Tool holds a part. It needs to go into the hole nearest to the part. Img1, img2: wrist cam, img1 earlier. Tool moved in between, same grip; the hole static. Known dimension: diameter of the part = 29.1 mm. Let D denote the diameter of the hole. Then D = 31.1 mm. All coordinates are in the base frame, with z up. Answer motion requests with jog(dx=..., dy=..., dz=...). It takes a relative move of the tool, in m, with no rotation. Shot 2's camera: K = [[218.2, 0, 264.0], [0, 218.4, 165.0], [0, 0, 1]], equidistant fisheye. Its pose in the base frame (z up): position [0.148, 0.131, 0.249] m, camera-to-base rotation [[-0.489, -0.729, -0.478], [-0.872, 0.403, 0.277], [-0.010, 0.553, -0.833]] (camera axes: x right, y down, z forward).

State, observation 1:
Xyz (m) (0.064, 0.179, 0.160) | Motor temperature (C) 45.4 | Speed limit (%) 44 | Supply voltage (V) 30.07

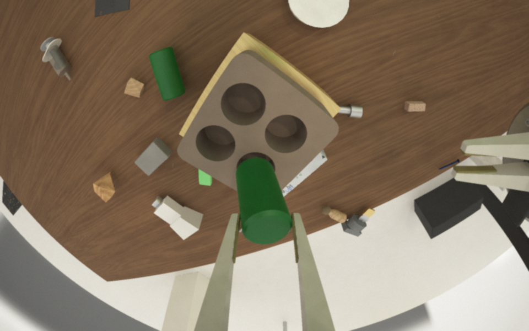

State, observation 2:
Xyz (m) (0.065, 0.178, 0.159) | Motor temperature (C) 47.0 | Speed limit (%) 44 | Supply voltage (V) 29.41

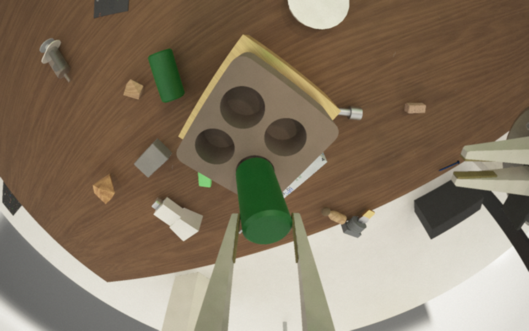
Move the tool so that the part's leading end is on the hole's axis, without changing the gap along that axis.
jog(dx=-0.004, dy=0.002, dz=0.000)
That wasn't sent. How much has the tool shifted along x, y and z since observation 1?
(0.001, -0.001, -0.001)
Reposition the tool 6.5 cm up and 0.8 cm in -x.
jog(dx=-0.008, dy=0.000, dz=0.065)
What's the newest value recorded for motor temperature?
47.0 C
